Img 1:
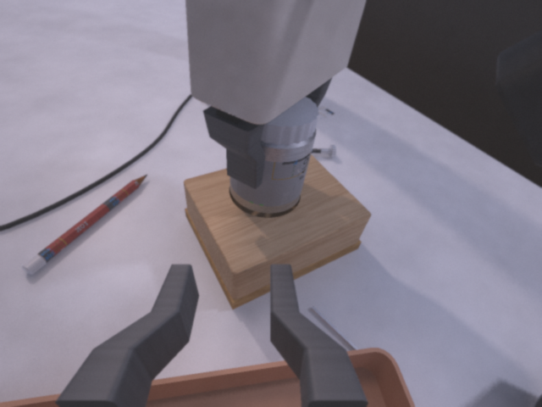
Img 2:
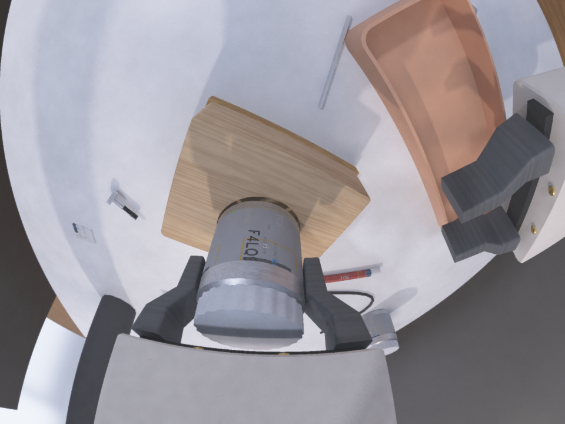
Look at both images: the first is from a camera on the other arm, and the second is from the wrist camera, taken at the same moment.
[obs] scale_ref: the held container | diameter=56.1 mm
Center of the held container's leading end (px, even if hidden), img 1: [265, 189]
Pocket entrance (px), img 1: [265, 190]
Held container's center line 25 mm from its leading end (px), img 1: [269, 164]
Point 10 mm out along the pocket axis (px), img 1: [266, 181]
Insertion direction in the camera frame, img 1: [-0.10, 0.69, 0.71]
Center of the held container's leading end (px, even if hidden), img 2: [258, 232]
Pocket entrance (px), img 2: [258, 231]
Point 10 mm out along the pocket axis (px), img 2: [257, 241]
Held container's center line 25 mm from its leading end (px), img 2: [254, 261]
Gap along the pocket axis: 1.2 mm
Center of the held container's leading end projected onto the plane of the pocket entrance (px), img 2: [258, 231]
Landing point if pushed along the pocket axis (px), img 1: [265, 190]
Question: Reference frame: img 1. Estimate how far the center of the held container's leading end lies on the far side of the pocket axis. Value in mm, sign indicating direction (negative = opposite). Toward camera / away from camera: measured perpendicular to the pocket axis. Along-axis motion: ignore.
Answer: 0.1
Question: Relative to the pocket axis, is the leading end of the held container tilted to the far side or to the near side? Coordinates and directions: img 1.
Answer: Near side
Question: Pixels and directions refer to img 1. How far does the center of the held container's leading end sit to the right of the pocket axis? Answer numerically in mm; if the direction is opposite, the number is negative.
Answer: -0.1
